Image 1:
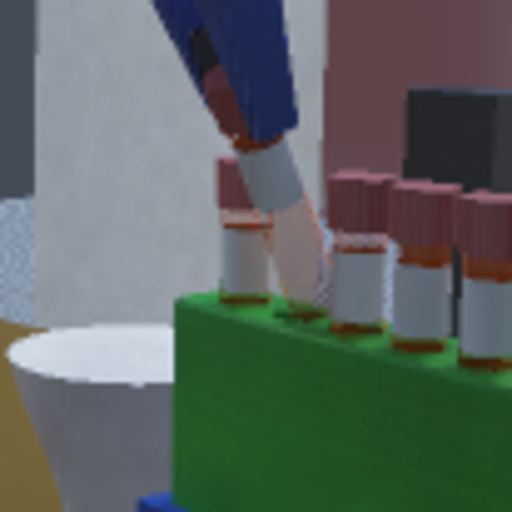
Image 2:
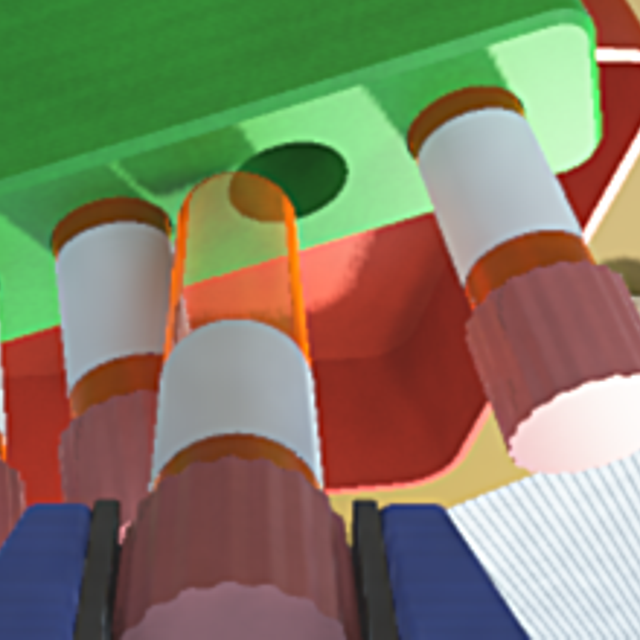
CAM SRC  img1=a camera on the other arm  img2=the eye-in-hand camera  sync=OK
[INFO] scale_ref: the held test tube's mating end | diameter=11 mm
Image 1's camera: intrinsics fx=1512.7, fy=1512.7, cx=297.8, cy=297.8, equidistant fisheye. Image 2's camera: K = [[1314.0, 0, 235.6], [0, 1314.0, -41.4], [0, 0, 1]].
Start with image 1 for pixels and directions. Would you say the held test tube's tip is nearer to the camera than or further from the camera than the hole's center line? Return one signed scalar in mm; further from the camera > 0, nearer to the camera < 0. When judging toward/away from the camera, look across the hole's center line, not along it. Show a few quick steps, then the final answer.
Image 1: tip at [317, 307], hole at [298, 315]
Image 2: tip at [236, 222], hole at [288, 183]
Let g be the gap along the axis, d the offset away from image 1's camera, and s the offset to the right in image 1
s ≈ 3.9 mm
In image 1 it looks 1.6 mm out along the axis: 0.98 g + 0.2 d = 1.6
In image 2 it looks -5.7 mm across the axis (right is positive): 0.76 d - 0.65 s = -5.7
Solving: g = 2.5 mm, d = -4.2 mm
Final answer: -4.2

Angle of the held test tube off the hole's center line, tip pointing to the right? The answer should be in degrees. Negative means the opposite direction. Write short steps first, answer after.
Tip at [317, 307]
30 mm back along its center line: [275, 184]
If it were straight, that would be at [322, 162]
The difference has a component of 46.3 px to the left
At about 5.05 px/mm, that's 46.3 / 5.05 = 9.2 mm
Its tail end leans asin(9.2 / 30) = 18° that way, so its tip points to the right
Final answer: 18

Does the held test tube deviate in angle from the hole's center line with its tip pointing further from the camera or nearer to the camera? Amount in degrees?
22 degrees further
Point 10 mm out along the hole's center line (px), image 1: [300, 267]
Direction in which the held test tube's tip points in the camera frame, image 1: [0.28, 0.80, 0.52]
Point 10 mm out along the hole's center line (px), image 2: [313, 270]
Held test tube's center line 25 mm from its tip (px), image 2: [236, 371]
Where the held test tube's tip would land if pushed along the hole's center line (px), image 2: [231, 201]
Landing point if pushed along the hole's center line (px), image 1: [317, 319]

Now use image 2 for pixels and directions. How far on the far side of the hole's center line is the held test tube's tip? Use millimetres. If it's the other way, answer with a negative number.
0.4
